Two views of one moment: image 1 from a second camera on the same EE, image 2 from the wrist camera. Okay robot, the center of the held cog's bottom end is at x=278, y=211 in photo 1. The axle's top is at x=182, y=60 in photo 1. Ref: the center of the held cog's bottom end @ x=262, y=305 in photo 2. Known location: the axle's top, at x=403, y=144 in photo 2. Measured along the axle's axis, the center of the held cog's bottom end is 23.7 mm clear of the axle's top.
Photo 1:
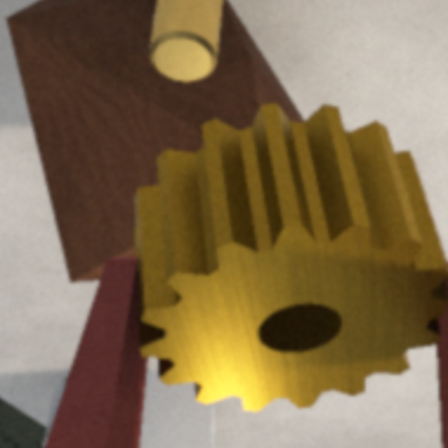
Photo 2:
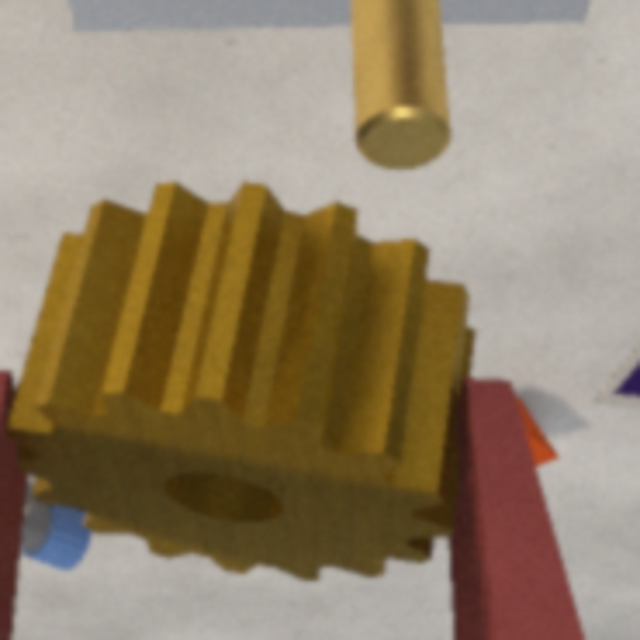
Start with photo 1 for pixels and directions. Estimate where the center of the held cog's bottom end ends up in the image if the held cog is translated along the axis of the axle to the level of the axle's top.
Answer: x=282, y=85

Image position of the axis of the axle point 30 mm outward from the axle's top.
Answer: x=162, y=225

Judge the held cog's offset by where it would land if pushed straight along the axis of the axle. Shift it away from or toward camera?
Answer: Toward

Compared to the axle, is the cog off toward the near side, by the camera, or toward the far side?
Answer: Toward the far side, 3.4 mm.

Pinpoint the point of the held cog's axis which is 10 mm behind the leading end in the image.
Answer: x=289, y=269

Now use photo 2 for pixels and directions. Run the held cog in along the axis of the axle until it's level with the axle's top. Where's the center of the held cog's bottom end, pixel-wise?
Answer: x=264, y=110

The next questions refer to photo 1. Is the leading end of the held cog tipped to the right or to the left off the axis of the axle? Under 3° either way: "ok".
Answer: Left

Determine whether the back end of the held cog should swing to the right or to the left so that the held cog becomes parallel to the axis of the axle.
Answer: Left

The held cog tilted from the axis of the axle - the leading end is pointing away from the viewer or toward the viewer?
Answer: Away

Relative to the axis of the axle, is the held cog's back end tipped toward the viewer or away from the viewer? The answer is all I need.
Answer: Toward

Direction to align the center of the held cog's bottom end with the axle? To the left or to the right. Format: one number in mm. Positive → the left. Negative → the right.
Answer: 15.0

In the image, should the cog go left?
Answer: Yes

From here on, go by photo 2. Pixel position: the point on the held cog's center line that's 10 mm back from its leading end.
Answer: x=243, y=402

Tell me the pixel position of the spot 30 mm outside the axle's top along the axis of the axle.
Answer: x=418, y=394

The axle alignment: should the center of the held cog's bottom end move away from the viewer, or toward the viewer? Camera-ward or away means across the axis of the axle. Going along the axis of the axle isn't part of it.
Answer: Away
